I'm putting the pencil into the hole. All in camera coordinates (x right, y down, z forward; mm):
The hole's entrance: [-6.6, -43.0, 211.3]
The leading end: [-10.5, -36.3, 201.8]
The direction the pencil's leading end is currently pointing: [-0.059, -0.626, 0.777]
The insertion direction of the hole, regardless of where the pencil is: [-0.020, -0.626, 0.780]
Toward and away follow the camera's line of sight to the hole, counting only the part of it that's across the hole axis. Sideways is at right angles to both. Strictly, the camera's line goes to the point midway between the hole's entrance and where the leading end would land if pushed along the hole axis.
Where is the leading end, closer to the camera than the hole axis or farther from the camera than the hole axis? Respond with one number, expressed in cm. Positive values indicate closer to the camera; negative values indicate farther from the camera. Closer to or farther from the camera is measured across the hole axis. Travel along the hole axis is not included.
0.05

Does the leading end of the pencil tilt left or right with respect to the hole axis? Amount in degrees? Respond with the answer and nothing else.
Left, 2°

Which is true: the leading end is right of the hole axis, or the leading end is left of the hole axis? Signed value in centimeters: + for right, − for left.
-0.42
